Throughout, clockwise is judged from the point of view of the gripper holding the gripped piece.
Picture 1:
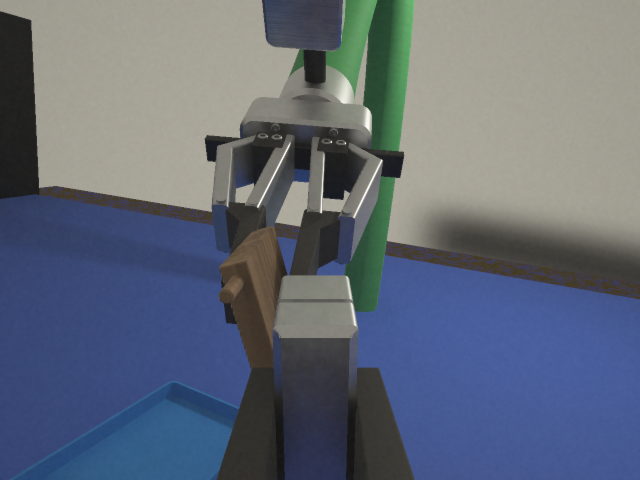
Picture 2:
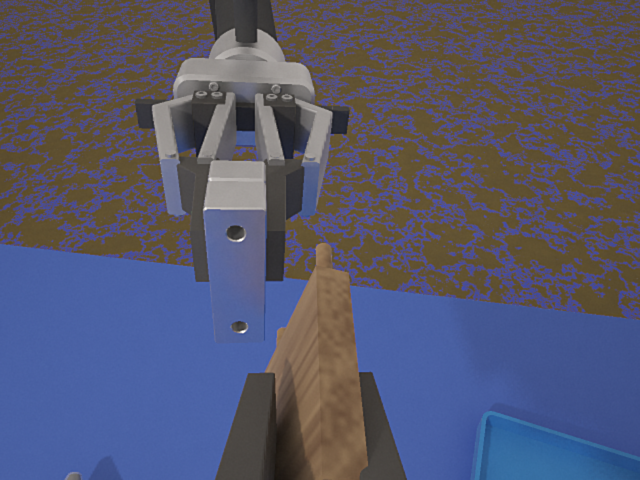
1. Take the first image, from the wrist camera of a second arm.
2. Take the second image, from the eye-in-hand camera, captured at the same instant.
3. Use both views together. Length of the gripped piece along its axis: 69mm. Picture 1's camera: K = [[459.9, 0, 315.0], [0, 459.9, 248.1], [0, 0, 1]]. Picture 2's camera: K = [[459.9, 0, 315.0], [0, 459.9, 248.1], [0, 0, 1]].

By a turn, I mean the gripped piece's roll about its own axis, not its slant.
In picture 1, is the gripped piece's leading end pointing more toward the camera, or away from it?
Toward
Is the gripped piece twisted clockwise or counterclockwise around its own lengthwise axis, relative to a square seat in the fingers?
Clockwise
